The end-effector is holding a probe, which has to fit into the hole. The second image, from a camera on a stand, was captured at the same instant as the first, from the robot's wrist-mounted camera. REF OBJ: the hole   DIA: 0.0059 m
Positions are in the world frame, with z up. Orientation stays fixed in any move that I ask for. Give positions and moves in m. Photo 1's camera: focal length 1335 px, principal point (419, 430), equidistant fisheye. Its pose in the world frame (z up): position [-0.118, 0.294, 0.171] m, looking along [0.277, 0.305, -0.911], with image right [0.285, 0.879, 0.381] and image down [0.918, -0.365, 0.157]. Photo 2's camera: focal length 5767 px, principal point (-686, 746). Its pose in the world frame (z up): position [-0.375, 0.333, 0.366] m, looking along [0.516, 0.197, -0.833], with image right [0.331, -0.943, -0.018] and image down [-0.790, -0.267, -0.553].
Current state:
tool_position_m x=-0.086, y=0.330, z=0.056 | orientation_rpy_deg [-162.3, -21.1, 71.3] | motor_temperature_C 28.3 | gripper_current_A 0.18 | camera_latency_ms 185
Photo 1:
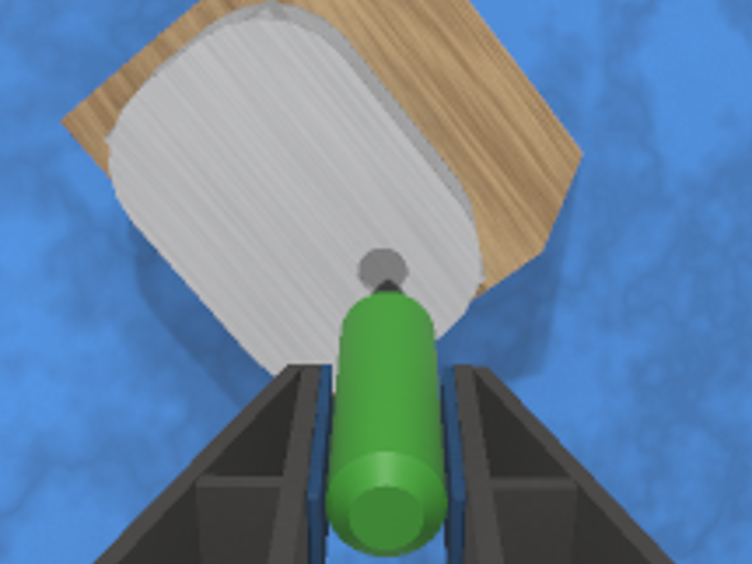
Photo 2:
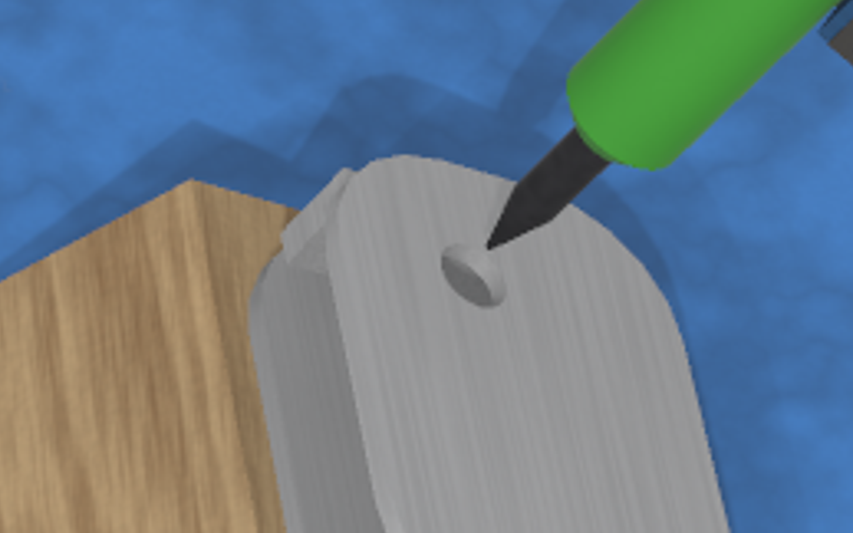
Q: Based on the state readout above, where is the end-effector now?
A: x=-0.086, y=0.330, z=0.056
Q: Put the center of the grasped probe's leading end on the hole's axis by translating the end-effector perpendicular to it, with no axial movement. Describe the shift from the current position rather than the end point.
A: x=0.000, y=-0.001, z=0.000
